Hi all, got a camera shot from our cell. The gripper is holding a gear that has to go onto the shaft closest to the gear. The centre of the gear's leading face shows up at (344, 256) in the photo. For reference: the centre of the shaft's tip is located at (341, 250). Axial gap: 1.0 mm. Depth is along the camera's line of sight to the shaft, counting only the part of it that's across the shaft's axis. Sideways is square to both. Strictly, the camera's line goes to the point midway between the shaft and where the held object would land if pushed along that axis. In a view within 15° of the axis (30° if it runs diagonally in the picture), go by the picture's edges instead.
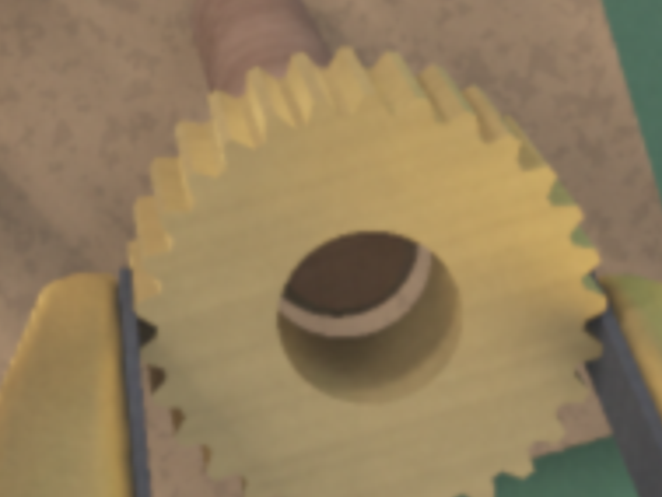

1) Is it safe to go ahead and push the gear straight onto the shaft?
Yes. It's lined up and straight, so slide it straight on.
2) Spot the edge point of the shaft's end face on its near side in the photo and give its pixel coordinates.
(319, 195)
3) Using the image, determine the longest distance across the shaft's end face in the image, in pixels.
125
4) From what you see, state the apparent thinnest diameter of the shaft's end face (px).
117
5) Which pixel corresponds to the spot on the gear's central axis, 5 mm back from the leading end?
(356, 286)
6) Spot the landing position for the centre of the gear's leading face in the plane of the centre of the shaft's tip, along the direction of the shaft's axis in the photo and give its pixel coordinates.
(342, 250)
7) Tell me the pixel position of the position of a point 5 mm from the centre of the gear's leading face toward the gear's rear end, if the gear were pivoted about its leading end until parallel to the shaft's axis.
(357, 286)
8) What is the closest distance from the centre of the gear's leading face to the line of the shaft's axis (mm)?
0.1
